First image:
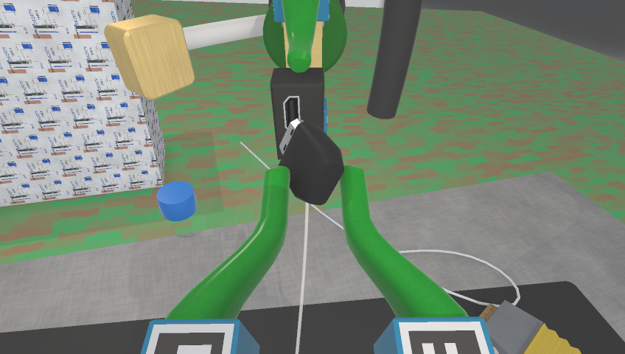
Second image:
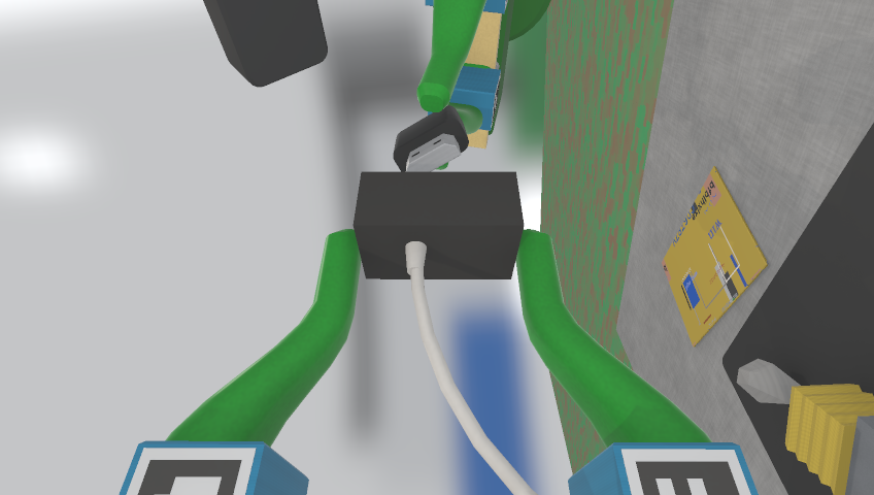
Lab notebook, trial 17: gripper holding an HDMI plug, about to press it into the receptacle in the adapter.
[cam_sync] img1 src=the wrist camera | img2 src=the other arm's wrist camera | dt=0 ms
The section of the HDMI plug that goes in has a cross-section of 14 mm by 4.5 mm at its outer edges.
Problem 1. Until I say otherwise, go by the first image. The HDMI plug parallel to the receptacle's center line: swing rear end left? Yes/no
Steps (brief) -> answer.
Tip at [289, 135]
30 mm back along its center line: [325, 184]
If it were straight, that would be at [284, 192]
The difference has a component of 40.0 px right
At about 3.47 px/mm, that's 40.0 / 3.47 = 11.5 mm
Its rear end leans asin(11.5 / 30) = 23° that way, so its tip points left
Final answer: Yes
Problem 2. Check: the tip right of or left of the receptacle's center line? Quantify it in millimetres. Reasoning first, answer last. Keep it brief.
Tip at [289, 135], receptacle at [292, 115]
Gap along the axis ≈ 9.7 mm
Pushed straight in, it lands at [291, 122]
Its miss has a component of 0.3 px left
Scale that way ≈ 2.65 px/mm
Offset = 0.3 / 2.65 = 0.1 mm
Final answer: Left, 0.1 mm
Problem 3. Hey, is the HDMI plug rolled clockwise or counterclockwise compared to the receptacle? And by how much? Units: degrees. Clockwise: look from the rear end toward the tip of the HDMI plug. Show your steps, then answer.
Across its tip, its midline runs from [282, 152] to [297, 118]
Matched to the receptacle, that would run from [290, 152] to [288, 118]
So it's rolled about 29° clockwise
Final answer: Clockwise, 29°
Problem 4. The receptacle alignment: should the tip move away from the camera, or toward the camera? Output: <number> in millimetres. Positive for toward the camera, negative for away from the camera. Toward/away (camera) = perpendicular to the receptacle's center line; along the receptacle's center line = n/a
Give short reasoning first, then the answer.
The first image: tip at [289, 135], receptacle at [292, 115]
The second image: tip at [431, 161], receptacle at [418, 192]
Let g be the gap along the axis, d the offset away from the first image's camera, and s the offset to the right in the first image
s ≈ -0.1 mm
In the first image it looks 7.2 mm out along the axis: 0.48 g + 0.87 d = 7.2
In the second image it looks 7.4 mm out along the axis: 0.72 g + 0.14 d - 0.68 s = 7.4
Solving: g = 9.6 mm, d = 3.0 mm
Final answer: 3.0
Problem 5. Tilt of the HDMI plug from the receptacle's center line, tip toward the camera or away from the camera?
Away
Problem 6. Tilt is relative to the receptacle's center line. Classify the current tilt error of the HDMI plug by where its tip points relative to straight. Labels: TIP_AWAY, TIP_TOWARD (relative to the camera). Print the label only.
TIP_AWAY
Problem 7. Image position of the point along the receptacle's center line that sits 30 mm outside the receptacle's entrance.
[287, 163]
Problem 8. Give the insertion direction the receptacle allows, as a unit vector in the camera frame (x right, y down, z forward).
[0.00, -0.64, 0.77]
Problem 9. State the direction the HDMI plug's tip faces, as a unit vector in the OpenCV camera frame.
[-0.39, -0.56, 0.73]
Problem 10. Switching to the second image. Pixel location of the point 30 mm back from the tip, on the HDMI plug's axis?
[429, 128]
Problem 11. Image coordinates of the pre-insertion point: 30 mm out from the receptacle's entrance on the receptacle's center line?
[421, 111]
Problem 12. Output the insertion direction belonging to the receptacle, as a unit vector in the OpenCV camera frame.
[0.00, 0.80, -0.60]
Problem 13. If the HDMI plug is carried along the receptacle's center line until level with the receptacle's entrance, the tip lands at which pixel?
[430, 190]
